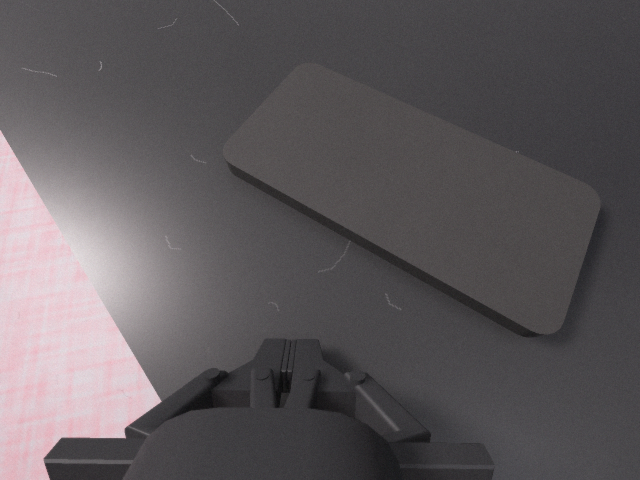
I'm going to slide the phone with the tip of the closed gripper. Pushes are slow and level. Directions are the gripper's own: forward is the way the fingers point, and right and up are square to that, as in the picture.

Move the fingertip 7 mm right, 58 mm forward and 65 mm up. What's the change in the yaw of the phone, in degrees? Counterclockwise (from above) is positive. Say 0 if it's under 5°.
-22

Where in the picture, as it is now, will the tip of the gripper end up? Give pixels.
[315, 158]

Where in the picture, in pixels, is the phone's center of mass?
[402, 178]

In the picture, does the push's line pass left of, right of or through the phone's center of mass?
Left of it
